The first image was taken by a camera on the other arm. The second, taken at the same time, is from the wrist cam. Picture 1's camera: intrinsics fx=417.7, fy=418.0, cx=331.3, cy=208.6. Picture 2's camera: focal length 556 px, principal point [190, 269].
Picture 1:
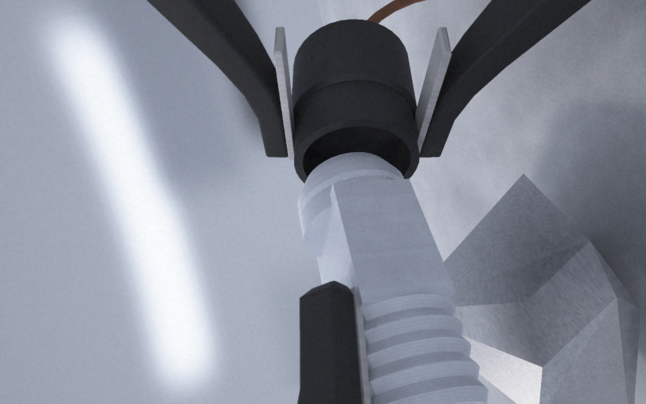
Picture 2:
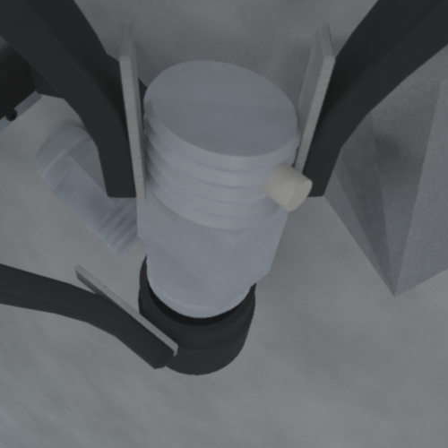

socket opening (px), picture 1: [356, 164]
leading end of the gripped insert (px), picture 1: [347, 183]
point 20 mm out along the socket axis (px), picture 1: [360, 226]
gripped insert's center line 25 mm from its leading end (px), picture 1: [369, 261]
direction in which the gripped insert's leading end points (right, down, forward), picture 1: [-0.19, -0.79, 0.58]
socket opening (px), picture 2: [197, 278]
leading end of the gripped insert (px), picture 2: [198, 281]
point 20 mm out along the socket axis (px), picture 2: [199, 246]
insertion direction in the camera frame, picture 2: [-0.01, 0.44, 0.90]
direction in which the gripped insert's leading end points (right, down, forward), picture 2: [-0.07, 0.59, 0.81]
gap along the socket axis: 5.0 mm
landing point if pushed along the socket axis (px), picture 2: [198, 288]
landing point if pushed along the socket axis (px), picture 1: [347, 169]

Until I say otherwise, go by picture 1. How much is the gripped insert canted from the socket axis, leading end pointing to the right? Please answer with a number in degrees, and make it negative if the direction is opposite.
-10

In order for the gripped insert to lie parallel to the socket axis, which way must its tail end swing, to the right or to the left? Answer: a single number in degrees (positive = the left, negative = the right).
10

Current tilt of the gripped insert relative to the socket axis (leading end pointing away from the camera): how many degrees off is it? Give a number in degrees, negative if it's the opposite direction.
3

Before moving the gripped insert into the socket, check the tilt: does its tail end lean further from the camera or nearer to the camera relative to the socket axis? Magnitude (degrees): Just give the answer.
nearer, 3°

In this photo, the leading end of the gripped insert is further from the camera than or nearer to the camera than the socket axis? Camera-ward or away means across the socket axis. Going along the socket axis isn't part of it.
further

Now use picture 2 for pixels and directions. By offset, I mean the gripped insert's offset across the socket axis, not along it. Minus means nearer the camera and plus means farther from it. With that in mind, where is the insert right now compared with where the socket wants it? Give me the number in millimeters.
-3.3 mm

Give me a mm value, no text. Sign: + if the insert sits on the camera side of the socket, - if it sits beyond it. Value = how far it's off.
3.3
